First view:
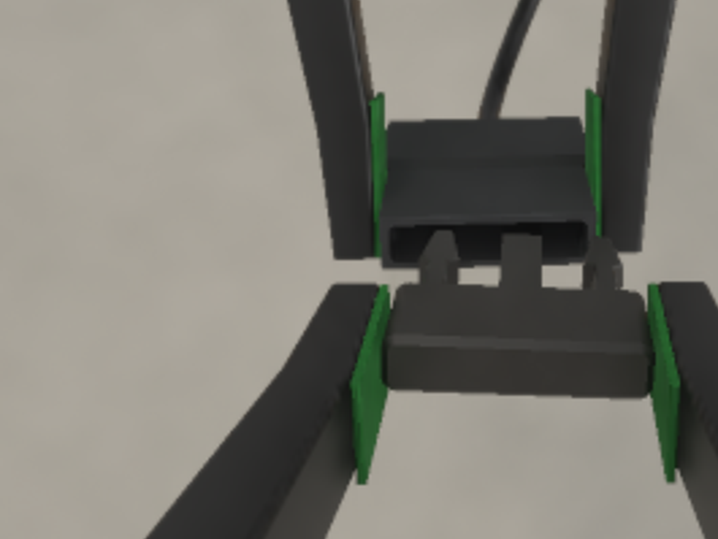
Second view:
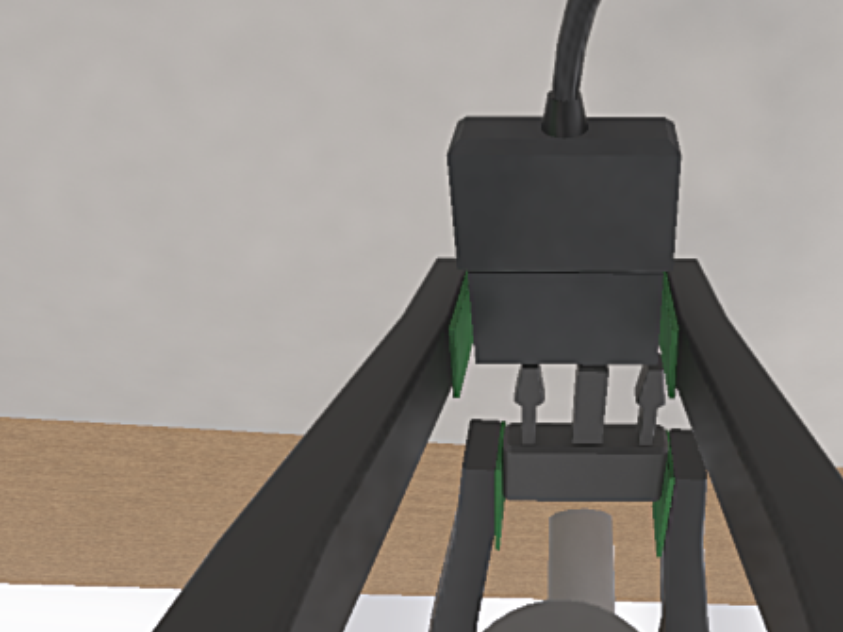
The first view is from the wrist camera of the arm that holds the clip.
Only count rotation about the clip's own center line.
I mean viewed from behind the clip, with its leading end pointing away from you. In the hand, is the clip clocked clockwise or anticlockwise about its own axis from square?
clockwise

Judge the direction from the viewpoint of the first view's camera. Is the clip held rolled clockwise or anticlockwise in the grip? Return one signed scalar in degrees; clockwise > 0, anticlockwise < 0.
3
